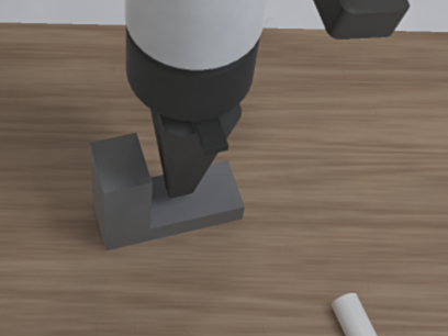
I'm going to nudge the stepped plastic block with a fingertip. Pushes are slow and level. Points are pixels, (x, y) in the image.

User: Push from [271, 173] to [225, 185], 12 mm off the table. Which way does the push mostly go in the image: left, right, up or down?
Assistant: left

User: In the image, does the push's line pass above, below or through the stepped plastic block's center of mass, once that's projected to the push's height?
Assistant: Through it

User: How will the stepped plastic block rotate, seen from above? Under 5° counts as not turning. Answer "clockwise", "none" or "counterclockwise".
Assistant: none
